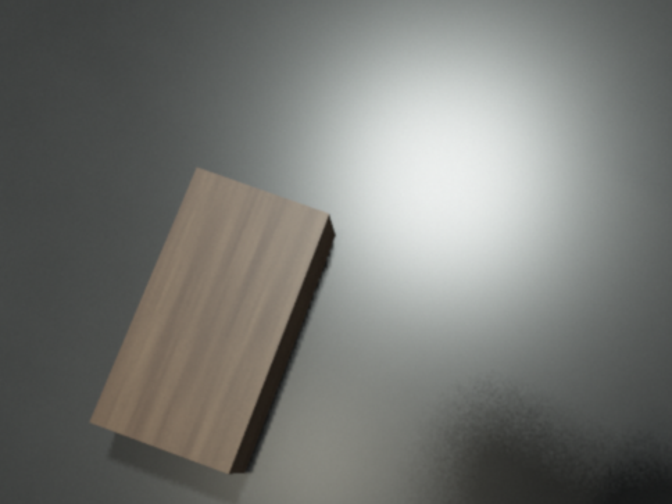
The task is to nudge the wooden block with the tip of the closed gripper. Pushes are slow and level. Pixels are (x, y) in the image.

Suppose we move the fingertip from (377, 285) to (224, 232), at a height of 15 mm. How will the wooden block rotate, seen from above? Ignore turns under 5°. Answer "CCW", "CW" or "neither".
CCW

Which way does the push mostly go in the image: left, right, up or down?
left
